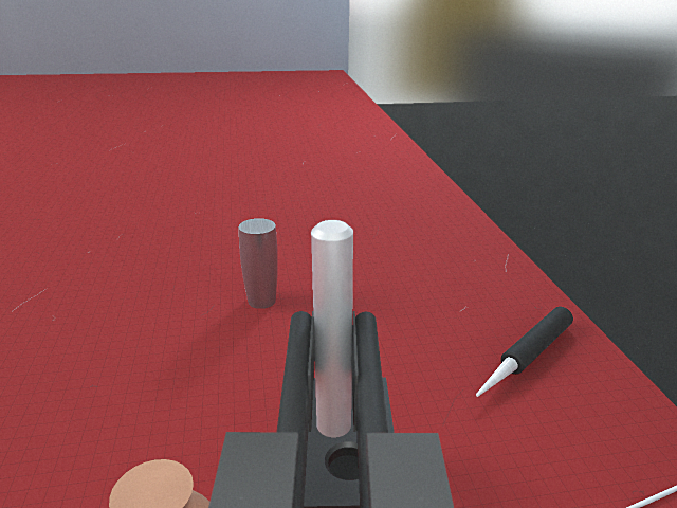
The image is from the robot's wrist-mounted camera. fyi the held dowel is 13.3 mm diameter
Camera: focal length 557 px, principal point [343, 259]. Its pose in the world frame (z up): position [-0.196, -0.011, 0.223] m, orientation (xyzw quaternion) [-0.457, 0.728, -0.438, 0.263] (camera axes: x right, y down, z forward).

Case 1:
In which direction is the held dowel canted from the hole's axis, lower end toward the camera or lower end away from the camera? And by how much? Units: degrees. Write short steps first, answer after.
If it were straight, the held dowel would be seen about 45° from end-on
It's seen about 45° from end-on
Its back end leans 45 - 45 = 0°
Answer: 0 degrees
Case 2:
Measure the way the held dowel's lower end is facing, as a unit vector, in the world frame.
[-0.01, -0.01, -1.00]
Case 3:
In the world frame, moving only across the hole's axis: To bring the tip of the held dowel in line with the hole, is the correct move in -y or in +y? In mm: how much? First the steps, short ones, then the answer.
Move right ≈ 6.1 mm, along [-0.46, -0.89, 0.00]
Move away from the camera ≈ -1.7 mm, along [0.89, -0.46, 0.00]
y: 6.1 × -0.89 + -1.7 × -0.46 = -4.6 mm
Answer: 4.6 mm -y
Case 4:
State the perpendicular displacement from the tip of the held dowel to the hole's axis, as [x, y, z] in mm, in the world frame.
[-4.3, -4.6, 0.0]
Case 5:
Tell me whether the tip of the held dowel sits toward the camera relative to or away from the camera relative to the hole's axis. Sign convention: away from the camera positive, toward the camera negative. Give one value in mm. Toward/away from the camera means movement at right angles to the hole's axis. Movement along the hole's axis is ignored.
1.7
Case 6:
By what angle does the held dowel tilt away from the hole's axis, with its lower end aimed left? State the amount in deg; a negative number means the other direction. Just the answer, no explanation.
-1
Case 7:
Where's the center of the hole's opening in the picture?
[348, 460]
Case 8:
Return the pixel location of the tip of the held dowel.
[334, 427]
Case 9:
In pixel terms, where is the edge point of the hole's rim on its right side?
[369, 460]
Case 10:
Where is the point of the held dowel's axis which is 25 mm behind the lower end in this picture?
[333, 377]
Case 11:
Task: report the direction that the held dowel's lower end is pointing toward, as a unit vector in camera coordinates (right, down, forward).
[0.00, 0.88, 0.48]
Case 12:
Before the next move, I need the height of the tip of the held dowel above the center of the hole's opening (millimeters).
15.8
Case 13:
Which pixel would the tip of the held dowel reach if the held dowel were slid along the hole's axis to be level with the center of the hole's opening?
[333, 456]
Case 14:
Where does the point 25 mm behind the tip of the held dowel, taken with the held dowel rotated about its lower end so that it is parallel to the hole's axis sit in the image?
[334, 377]
